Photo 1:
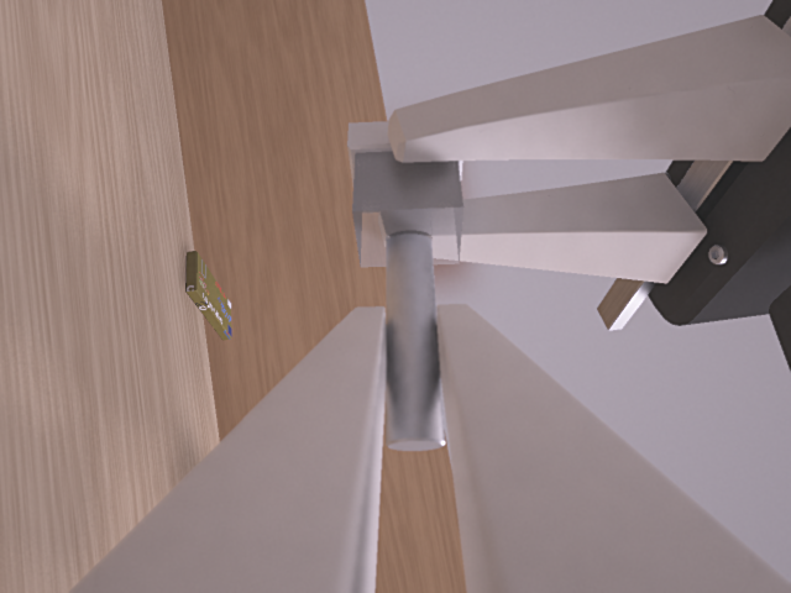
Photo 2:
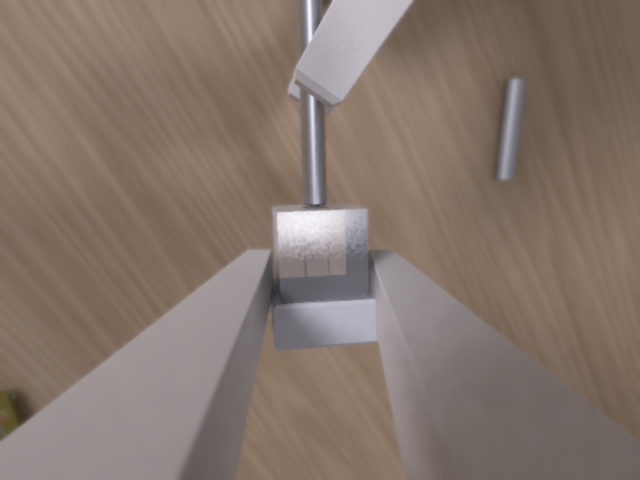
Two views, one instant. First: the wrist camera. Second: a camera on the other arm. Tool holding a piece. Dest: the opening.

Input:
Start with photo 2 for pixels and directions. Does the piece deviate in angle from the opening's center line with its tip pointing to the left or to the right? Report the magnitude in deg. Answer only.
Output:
0°
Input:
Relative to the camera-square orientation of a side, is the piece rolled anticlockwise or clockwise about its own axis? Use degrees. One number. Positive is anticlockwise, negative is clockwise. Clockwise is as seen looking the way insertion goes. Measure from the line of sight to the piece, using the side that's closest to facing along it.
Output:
8
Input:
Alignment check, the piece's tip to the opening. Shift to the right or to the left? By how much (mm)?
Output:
0.0 mm
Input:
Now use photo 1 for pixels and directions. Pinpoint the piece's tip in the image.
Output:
[408, 241]
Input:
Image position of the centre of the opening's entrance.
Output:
[408, 239]
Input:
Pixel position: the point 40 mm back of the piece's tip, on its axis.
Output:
[414, 427]
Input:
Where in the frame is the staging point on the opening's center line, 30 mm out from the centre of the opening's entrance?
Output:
[413, 369]
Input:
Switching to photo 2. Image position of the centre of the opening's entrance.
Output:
[315, 207]
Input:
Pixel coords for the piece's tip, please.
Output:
[315, 204]
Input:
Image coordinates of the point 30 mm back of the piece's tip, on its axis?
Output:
[310, 53]
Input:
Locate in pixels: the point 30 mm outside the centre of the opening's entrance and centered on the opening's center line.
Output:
[310, 56]
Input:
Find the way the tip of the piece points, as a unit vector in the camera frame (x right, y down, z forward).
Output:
[0.03, 0.99, 0.14]
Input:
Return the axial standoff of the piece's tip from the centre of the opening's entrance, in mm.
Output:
0.5 mm
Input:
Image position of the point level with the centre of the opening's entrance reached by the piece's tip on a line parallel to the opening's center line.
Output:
[315, 207]
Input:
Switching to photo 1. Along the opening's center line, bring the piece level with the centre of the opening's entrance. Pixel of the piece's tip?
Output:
[408, 239]
